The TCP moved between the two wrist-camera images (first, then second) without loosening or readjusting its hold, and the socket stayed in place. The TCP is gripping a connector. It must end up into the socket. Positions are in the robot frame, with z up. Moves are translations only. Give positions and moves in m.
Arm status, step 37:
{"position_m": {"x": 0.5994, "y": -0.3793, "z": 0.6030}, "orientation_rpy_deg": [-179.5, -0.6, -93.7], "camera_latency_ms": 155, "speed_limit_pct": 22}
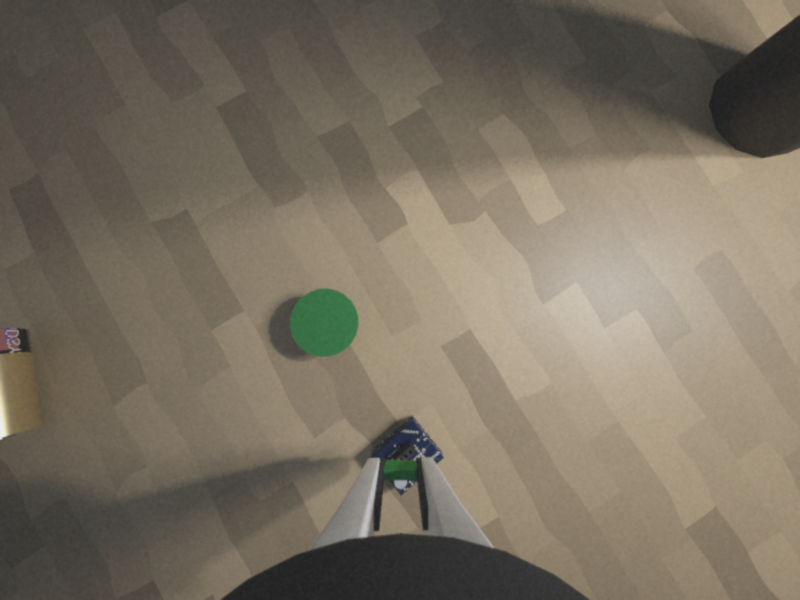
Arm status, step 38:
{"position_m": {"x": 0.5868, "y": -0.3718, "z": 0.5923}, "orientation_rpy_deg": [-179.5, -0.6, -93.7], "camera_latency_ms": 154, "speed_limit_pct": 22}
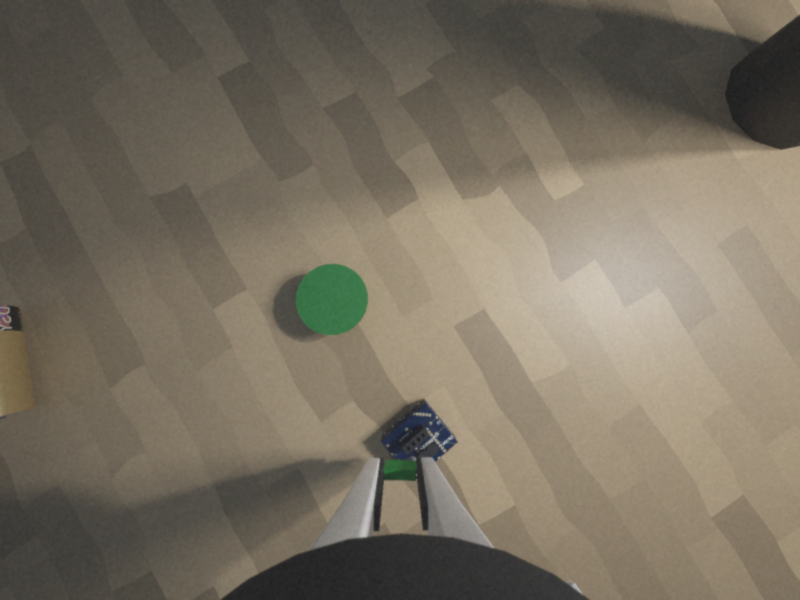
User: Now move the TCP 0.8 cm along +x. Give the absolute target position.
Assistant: {"x": 0.5948, "y": -0.3718, "z": 0.5923}

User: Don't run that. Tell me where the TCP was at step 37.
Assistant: {"x": 0.5994, "y": -0.3793, "z": 0.6030}
